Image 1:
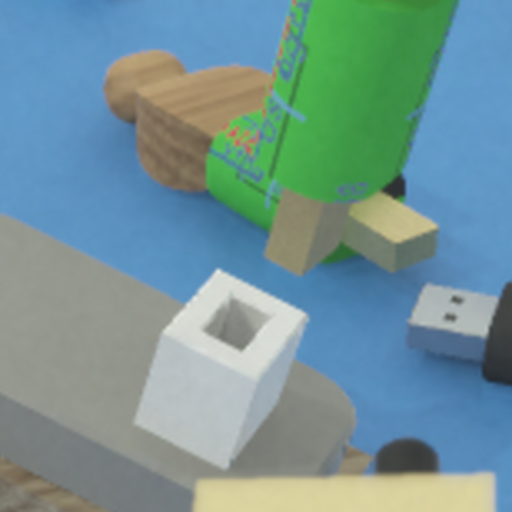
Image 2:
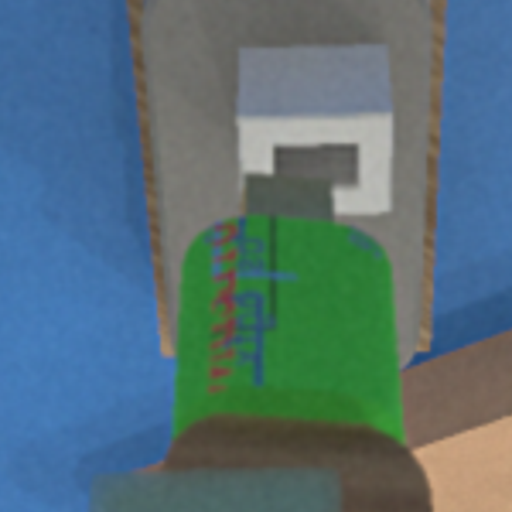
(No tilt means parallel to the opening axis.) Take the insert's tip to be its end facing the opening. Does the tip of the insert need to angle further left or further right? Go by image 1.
Further left

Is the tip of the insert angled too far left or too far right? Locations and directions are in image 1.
Too far right

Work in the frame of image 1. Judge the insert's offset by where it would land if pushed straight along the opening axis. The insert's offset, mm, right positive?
4 mm

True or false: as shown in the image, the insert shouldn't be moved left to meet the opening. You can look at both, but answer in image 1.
False

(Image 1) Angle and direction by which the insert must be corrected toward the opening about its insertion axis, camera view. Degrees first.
8° counterclockwise

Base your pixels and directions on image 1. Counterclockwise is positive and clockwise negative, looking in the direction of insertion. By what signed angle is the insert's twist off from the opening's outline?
-8°

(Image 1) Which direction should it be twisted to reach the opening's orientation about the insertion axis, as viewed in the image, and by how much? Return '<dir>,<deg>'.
counterclockwise,8

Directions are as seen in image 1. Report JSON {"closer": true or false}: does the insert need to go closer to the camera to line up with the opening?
{"closer": true}
